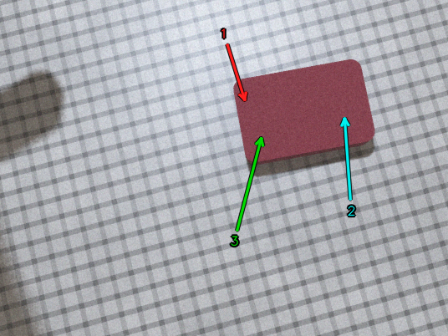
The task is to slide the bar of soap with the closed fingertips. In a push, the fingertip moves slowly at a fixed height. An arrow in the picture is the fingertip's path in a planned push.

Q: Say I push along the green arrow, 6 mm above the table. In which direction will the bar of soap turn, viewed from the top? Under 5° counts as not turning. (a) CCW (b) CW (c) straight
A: b
